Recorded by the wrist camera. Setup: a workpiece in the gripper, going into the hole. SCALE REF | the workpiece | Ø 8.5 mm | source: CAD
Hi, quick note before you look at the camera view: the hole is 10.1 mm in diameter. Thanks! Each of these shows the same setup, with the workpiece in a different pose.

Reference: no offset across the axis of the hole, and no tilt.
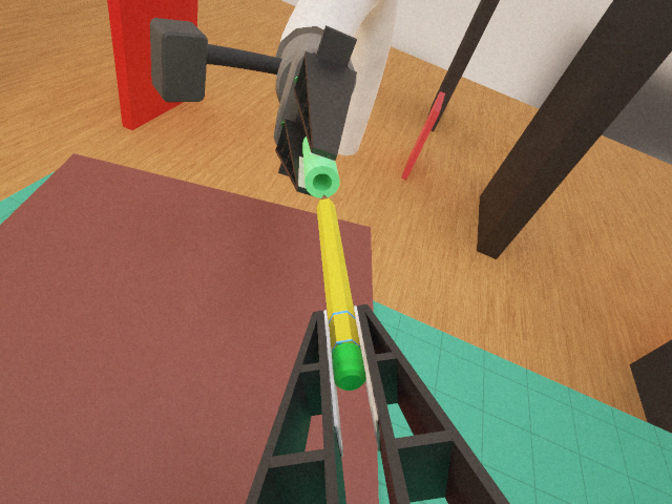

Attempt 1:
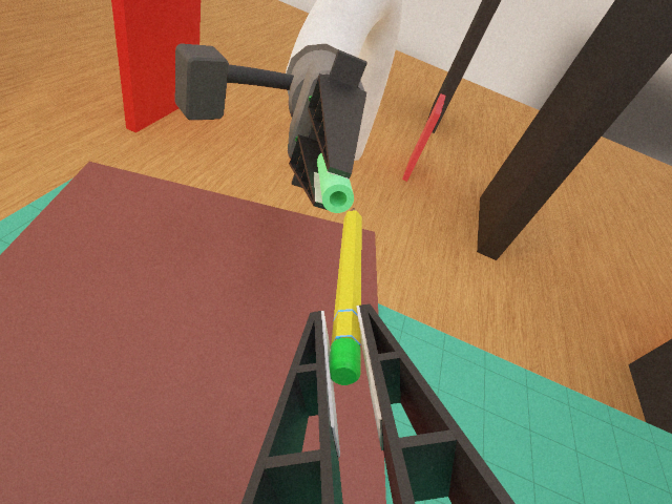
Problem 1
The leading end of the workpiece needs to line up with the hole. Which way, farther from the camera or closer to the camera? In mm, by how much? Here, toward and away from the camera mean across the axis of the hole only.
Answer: farther, 6.9 mm
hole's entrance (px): [338, 199]
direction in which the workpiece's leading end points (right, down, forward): [0.06, -0.50, 0.86]

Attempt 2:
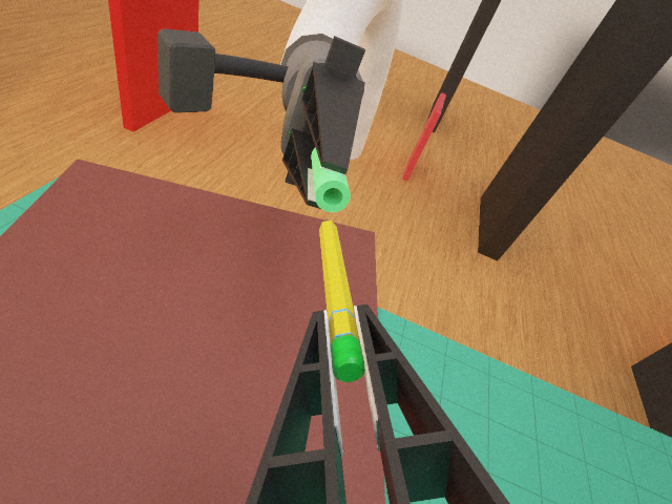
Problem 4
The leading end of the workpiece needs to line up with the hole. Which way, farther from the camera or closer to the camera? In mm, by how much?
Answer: closer, 7.4 mm
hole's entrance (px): [332, 196]
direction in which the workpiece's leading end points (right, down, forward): [-0.08, -0.44, 0.89]

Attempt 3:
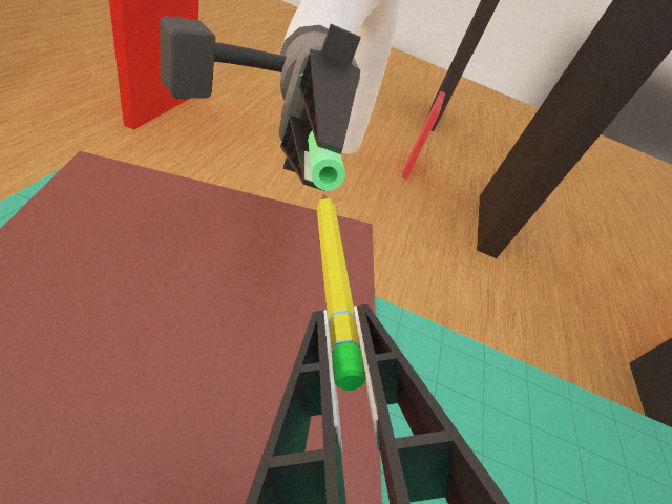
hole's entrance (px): [328, 175]
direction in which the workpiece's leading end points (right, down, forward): [-0.09, -0.57, 0.81]

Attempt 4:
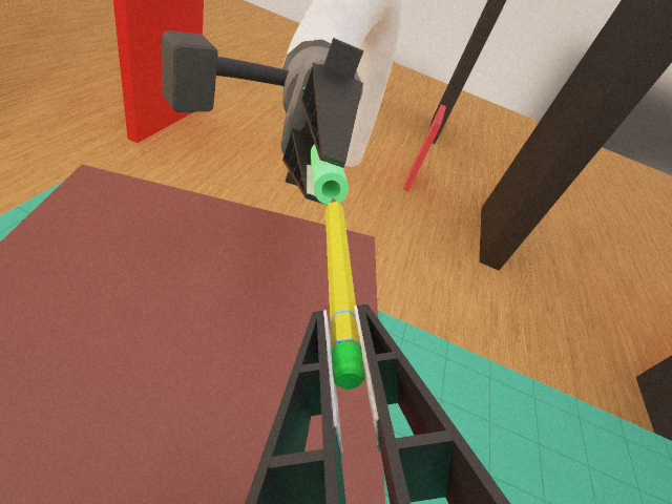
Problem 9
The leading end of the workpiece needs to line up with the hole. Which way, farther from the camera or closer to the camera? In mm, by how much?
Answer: farther, 1.4 mm
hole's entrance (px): [331, 189]
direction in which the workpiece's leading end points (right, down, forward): [-0.05, -0.56, 0.83]

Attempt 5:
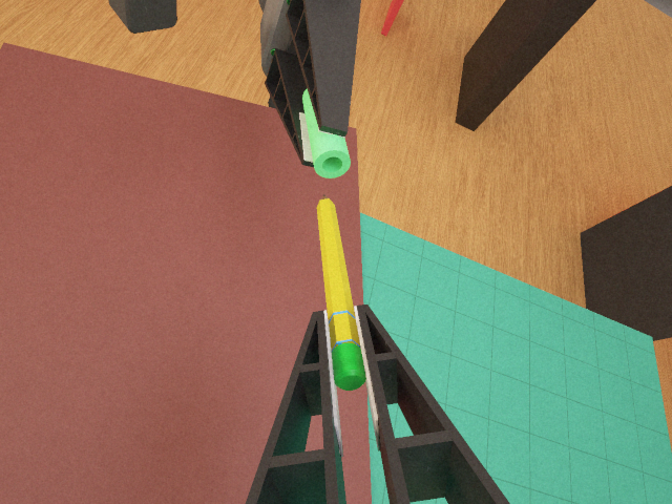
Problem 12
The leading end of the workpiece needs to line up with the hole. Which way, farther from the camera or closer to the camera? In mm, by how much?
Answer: closer, 6.2 mm
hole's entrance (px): [332, 164]
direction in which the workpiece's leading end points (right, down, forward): [-0.09, -0.57, 0.81]

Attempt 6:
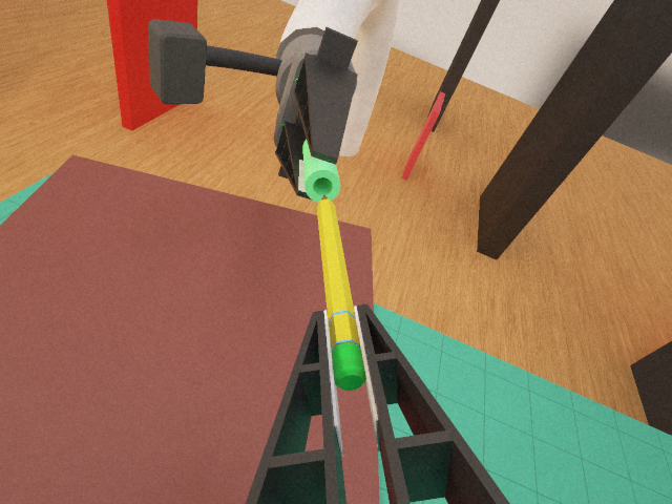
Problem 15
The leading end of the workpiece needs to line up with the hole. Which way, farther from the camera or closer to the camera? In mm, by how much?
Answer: farther, 0.3 mm
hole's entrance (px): [322, 186]
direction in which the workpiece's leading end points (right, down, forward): [-0.09, -0.57, 0.81]

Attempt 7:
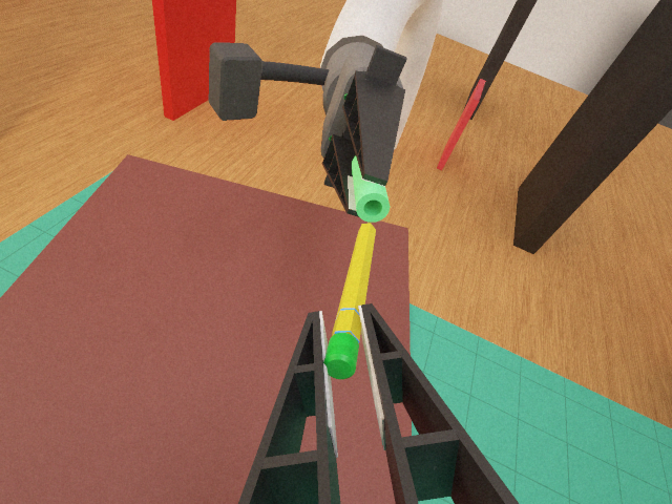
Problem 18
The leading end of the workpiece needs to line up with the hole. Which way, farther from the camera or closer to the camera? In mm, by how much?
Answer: farther, 1.2 mm
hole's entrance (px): [373, 208]
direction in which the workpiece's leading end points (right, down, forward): [0.14, -0.42, 0.90]
